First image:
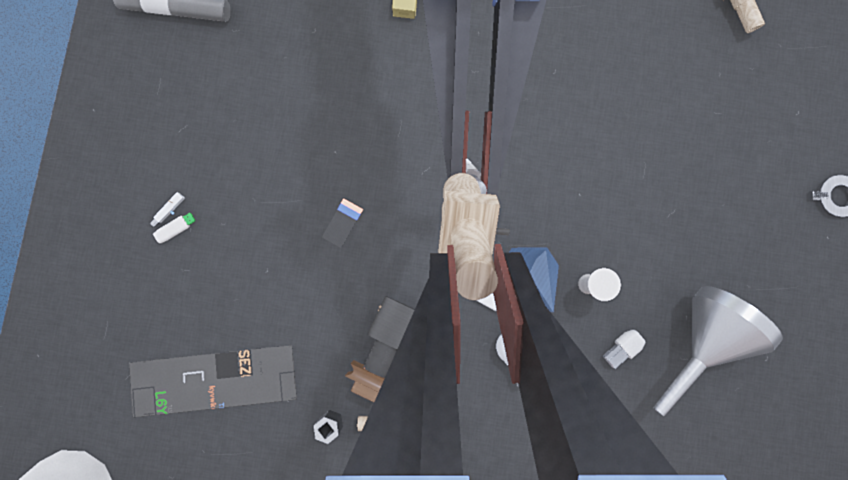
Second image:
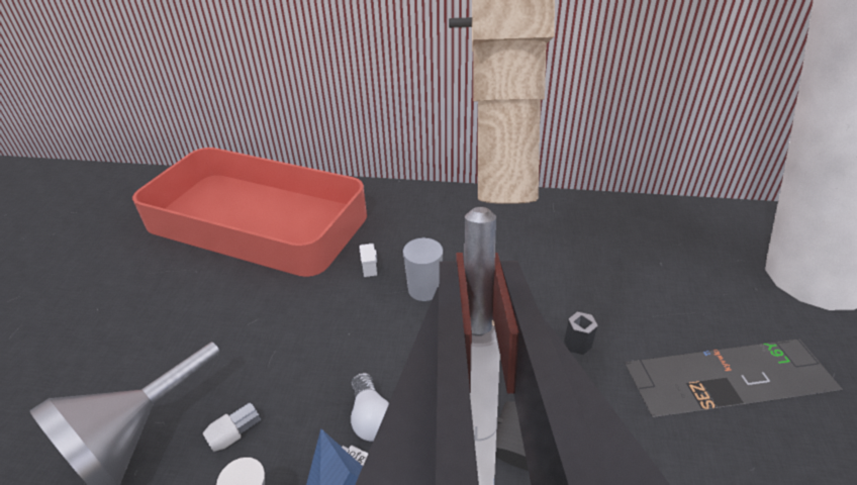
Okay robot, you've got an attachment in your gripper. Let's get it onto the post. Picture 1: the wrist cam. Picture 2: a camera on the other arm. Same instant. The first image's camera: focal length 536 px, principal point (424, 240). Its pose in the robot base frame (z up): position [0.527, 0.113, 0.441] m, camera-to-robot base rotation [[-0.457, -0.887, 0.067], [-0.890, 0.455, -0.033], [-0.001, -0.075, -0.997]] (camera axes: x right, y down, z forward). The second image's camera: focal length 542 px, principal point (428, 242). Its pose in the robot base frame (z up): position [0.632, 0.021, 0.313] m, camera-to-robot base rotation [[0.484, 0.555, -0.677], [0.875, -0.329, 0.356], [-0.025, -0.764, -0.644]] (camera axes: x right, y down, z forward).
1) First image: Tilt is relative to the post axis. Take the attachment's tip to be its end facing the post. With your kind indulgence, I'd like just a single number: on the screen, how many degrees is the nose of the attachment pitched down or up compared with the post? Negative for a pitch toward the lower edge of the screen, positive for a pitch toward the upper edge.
+11°
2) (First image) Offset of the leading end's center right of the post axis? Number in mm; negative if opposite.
-6.2
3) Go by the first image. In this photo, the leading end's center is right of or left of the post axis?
left
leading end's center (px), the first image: (461, 190)
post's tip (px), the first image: (477, 191)
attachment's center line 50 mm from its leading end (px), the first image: (469, 242)
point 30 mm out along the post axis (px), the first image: (484, 202)
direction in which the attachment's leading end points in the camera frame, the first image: [0.02, -0.39, 0.92]
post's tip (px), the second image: (480, 210)
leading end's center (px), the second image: (507, 199)
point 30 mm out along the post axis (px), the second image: (484, 77)
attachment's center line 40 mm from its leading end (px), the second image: (509, 15)
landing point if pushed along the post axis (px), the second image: (507, 210)
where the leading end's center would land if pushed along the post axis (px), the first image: (461, 189)
